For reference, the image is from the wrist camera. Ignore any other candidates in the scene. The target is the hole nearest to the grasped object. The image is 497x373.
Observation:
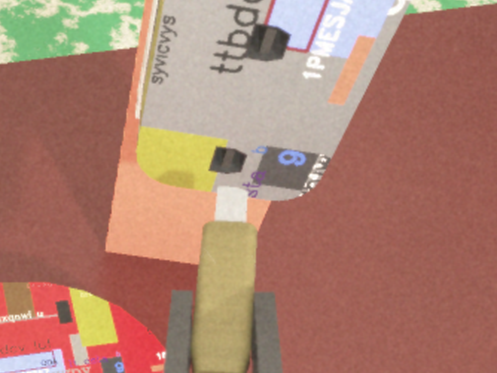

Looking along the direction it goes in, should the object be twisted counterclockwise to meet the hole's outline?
No.
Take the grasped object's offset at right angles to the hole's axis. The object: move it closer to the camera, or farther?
Farther
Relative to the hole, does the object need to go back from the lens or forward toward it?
Back from the lens, 5 mm.
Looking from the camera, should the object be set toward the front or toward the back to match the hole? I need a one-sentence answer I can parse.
It should be set toward the back.
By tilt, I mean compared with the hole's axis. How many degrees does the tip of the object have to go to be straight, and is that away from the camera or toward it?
4°, toward the camera
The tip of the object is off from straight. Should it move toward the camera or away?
toward
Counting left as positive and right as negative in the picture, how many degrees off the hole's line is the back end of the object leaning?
3°
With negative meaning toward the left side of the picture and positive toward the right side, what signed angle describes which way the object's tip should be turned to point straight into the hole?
-3°
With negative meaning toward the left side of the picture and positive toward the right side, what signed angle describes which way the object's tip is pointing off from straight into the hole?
+3°
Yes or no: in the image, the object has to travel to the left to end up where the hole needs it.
Yes
